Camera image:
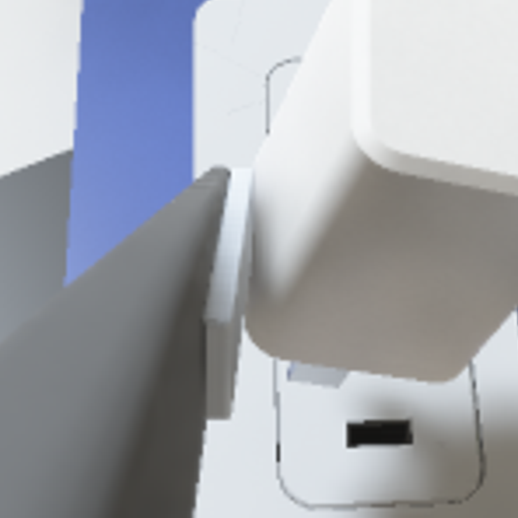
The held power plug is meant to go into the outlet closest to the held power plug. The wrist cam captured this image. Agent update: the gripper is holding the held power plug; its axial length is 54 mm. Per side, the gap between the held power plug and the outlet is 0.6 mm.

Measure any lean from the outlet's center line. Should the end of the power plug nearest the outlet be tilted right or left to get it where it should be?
right

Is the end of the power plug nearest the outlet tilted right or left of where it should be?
left

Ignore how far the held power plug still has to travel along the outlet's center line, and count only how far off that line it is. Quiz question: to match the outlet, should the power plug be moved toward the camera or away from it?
Away from it

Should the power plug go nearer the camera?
No

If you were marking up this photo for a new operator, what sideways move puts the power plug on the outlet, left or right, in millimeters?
Right, 8.3 mm

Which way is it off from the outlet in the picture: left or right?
Left

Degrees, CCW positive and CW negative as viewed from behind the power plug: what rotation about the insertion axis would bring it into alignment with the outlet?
4°

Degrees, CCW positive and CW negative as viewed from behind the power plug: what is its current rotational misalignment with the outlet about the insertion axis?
-4°

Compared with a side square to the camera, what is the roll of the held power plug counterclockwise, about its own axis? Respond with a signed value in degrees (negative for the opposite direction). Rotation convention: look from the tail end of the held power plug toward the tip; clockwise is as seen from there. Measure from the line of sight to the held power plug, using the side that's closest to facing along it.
27
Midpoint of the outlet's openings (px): (375, 388)
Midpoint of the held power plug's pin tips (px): (313, 332)
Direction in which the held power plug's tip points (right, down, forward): [-0.33, 0.53, 0.78]
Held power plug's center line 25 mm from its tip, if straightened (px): (316, 219)
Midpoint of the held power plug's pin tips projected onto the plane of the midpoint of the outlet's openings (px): (311, 390)
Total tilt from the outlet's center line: 16°
